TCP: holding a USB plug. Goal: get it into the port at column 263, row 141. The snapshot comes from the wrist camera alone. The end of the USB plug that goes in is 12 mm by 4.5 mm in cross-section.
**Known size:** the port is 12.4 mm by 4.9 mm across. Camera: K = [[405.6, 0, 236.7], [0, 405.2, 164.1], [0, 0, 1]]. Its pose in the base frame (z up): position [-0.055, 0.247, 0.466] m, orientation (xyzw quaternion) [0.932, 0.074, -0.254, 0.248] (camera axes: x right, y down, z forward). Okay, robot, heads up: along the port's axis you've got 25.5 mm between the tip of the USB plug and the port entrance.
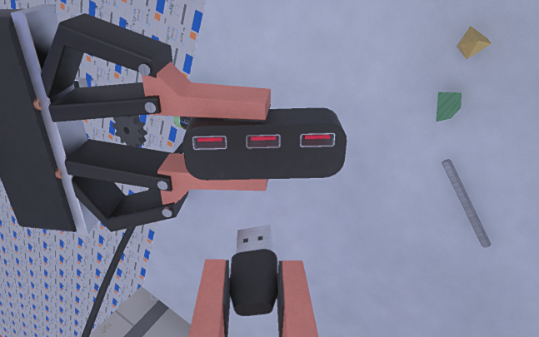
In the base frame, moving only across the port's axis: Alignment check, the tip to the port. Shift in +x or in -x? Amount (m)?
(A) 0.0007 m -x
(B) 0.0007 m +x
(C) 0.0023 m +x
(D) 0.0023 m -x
C
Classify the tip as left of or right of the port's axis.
left
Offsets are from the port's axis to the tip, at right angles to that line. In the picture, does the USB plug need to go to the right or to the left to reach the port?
It needs to go to the right.
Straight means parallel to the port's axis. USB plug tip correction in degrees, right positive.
-2
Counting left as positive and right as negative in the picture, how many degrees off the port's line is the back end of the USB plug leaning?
2°
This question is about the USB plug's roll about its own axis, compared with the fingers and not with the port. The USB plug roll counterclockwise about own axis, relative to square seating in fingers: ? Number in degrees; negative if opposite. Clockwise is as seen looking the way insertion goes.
16
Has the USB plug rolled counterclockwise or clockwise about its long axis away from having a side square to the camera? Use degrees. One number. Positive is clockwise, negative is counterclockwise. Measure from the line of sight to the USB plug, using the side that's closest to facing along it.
-16
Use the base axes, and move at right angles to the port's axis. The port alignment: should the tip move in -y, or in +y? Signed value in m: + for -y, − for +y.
-0.0235
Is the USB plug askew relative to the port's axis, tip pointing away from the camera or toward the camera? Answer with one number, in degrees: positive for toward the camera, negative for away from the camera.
11
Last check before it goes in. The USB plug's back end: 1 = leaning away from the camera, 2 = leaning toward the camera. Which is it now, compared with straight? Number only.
1
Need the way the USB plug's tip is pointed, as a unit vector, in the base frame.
[-0.46, 0.19, -0.87]
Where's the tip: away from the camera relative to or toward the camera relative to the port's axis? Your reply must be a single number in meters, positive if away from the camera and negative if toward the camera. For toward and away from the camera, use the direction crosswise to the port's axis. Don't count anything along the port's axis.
0.0233
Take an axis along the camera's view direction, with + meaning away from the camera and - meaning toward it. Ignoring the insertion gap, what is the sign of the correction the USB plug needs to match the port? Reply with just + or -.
-
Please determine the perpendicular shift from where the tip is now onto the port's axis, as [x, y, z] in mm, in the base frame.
[2.3, 23.5, -1.3]
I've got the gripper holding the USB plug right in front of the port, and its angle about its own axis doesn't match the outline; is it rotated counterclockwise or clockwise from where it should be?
It's rotated 14° counterclockwise from where it should be.
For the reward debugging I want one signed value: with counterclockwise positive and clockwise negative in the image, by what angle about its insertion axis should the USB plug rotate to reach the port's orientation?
-14°
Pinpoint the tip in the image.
[255, 230]
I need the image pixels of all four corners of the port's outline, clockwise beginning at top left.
[247, 136], [279, 135], [279, 146], [247, 147]
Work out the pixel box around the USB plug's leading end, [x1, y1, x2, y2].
[237, 224, 272, 237]
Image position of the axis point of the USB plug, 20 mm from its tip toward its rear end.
[253, 278]
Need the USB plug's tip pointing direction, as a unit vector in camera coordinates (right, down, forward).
[0.05, -0.65, 0.76]
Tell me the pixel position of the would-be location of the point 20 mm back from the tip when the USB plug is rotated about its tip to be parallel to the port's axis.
[255, 270]
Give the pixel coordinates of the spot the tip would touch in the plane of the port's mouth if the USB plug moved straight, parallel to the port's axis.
[254, 191]
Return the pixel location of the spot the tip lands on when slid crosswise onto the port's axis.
[265, 175]
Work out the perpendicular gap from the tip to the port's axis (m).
0.0237
